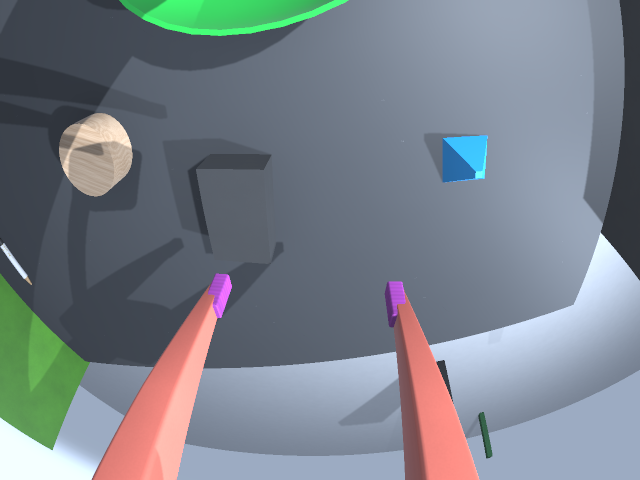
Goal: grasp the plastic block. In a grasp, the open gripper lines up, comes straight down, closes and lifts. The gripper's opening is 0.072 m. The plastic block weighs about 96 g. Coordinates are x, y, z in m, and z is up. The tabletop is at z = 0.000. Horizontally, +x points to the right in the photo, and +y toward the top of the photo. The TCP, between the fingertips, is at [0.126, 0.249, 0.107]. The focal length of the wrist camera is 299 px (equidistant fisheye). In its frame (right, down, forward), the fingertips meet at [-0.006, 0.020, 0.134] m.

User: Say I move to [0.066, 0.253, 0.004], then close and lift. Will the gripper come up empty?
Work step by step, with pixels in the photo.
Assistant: Open fingertips: [196, 176] and [286, 176]
Their height above the table: 0.004 m
Way in: clear.
The fingers overlap it by 0.023 m from their tips.
Width at the pads: 0.047 m
Once gripped, the pads press on it head-on.
Weight: about 96 g
Center of mass: [240, 210], 0.025 m horizontally from the middle of where it's gripped
The pads can hold that.
Answer: No.
